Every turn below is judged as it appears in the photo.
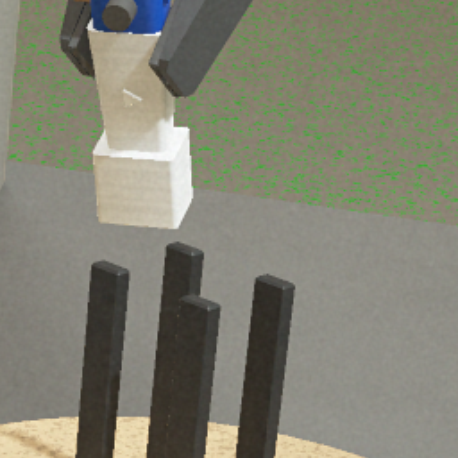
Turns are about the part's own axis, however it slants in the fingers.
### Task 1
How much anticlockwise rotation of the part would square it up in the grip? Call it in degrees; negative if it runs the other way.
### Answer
-14

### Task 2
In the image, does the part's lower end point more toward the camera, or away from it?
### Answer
away

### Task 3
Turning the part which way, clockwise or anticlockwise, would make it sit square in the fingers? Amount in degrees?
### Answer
14° clockwise
